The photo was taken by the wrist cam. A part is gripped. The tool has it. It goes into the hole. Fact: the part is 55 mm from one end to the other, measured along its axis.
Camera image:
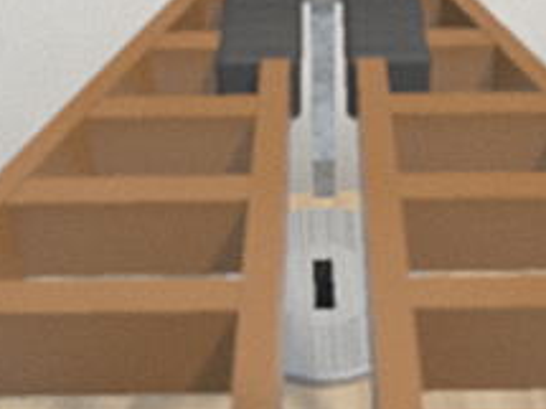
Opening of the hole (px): (323,283)
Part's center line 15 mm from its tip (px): (323,101)
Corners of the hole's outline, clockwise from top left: (311,259), (332,258), (336,309), (314,310)
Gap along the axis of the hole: 24.9 mm
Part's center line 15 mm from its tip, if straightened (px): (323,101)
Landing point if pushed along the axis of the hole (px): (325,312)
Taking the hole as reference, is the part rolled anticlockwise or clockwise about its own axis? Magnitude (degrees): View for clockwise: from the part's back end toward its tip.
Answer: 2° clockwise
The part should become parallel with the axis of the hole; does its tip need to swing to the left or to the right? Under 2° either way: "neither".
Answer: neither
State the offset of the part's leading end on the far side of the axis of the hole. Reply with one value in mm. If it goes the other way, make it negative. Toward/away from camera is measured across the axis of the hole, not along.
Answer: -4.9
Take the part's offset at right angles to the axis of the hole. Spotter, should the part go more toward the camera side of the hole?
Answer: No
